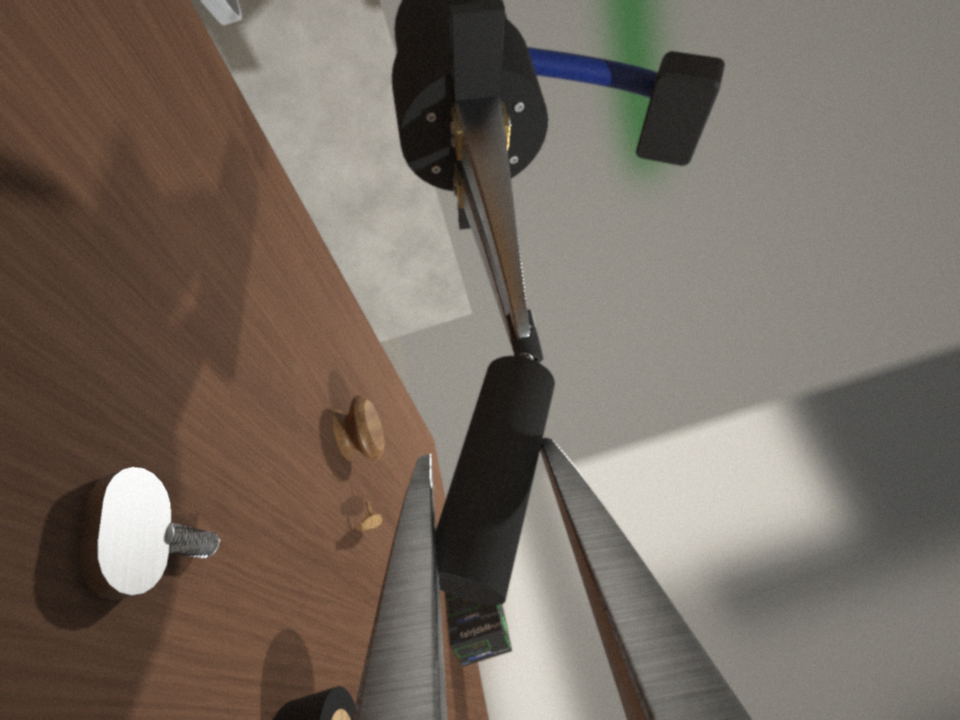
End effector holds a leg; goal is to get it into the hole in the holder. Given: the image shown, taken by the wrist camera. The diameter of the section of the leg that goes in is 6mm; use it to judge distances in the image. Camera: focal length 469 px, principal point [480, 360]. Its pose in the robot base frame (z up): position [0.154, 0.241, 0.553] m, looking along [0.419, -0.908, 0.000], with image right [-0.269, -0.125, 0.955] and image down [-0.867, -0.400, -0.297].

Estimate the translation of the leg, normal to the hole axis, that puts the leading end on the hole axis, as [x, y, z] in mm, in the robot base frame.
[0.3, -11.1, 1.8]
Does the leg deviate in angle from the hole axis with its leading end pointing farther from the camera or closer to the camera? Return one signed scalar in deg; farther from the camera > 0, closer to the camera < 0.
22
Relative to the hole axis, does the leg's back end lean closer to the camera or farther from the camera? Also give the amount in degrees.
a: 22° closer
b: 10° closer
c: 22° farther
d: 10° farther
a
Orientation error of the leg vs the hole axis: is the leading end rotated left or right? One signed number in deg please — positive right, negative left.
21
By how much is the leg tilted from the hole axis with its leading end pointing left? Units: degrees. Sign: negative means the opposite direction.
-21
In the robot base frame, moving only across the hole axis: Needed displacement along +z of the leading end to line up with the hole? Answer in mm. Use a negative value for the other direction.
1.8
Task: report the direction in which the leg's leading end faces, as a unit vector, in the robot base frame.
[0.83, -0.29, 0.47]
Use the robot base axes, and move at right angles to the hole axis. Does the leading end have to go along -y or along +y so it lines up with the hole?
-y
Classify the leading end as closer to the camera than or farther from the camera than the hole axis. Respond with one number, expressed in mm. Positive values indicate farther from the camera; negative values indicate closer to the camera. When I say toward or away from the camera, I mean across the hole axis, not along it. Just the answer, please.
-11.2
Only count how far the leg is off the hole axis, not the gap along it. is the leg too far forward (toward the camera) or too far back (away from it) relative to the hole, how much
too far forward, 11.2 mm
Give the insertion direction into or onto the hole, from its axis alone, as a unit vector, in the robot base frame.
[0.99, 0.05, 0.11]
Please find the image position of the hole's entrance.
[529, 361]
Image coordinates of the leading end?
[526, 357]
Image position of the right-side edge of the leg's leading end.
[533, 357]
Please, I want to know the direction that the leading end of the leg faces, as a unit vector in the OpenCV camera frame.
[0.26, -0.75, 0.61]
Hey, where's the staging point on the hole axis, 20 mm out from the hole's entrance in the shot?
[539, 405]
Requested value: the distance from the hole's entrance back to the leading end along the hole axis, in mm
2.4 mm
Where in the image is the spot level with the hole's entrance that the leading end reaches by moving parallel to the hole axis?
[525, 352]
